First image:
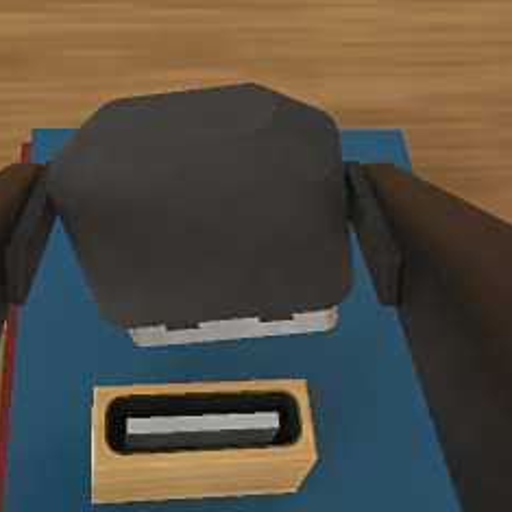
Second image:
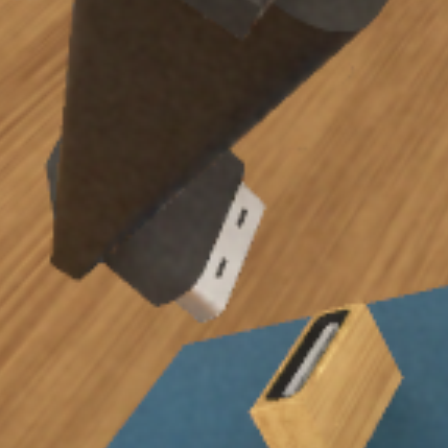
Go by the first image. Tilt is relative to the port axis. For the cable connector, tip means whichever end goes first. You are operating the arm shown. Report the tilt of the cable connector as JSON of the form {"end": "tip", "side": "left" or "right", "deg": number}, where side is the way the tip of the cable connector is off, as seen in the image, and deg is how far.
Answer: {"end": "tip", "side": "right", "deg": 19}

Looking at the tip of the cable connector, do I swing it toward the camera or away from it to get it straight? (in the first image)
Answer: Away

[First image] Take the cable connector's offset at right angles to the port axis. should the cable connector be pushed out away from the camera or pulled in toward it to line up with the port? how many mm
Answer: pulled in toward the camera, 6.6 mm

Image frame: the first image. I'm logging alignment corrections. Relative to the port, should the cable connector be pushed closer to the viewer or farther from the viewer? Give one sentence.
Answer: It should be pushed closer to the viewer.

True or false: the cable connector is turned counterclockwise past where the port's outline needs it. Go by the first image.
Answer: False
